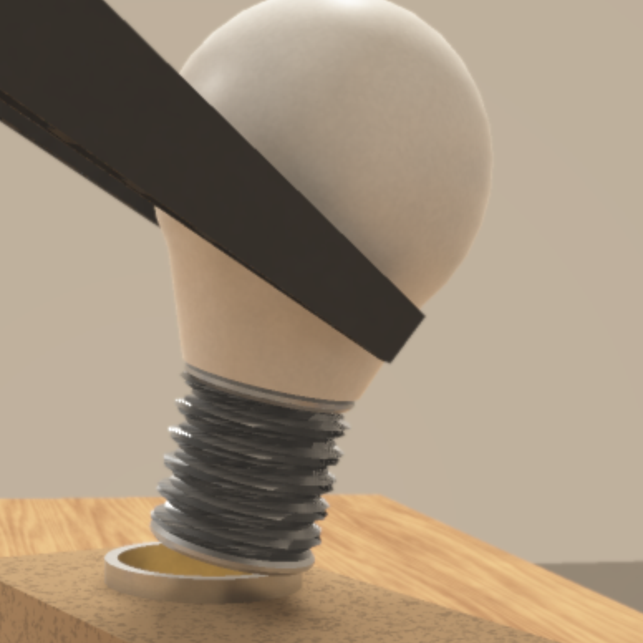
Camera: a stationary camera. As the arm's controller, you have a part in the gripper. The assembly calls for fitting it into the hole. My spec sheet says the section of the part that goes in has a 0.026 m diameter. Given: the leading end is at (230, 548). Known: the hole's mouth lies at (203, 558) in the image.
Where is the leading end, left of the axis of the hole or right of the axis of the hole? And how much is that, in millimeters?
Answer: Right, 4 mm
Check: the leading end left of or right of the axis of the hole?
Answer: Right
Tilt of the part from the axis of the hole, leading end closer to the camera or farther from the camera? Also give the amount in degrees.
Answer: Farther, 4°
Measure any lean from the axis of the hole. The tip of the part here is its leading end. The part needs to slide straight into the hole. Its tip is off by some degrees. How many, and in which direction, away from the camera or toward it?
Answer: 4 degrees, away from the camera.
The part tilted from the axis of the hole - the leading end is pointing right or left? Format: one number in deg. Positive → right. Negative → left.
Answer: -11
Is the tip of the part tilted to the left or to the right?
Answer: The tip is tilted to the left.
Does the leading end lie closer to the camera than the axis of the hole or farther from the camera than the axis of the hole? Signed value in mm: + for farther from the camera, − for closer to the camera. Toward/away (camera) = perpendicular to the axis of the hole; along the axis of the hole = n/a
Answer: -13
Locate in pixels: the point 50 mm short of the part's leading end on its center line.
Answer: (311, 208)
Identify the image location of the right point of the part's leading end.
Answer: (308, 565)
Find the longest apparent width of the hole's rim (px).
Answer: 173 px
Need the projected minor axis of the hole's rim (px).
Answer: 34 px
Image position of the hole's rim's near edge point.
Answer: (202, 576)
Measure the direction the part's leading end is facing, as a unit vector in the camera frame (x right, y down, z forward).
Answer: [-0.21, 0.94, 0.26]
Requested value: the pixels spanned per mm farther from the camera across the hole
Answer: 1.2
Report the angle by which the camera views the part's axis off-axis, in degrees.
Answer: 76°
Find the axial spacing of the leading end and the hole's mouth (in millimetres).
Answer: 4 mm
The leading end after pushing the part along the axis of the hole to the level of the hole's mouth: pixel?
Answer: (230, 575)
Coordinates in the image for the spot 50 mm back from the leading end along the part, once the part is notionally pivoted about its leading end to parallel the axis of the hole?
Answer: (239, 200)
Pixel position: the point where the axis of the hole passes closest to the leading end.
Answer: (204, 532)
